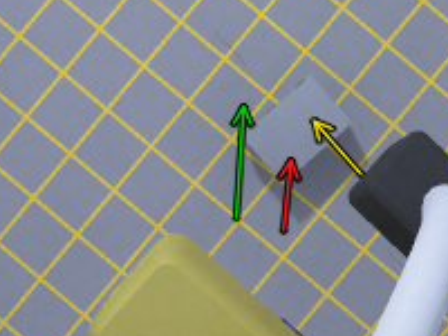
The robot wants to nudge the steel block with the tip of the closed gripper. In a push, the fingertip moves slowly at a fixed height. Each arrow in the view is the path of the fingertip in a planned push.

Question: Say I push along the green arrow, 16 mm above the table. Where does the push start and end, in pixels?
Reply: From (236, 218) to (243, 106)

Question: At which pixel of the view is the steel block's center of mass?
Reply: (295, 128)

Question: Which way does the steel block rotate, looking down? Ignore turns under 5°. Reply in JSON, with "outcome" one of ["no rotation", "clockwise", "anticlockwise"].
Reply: {"outcome": "clockwise"}
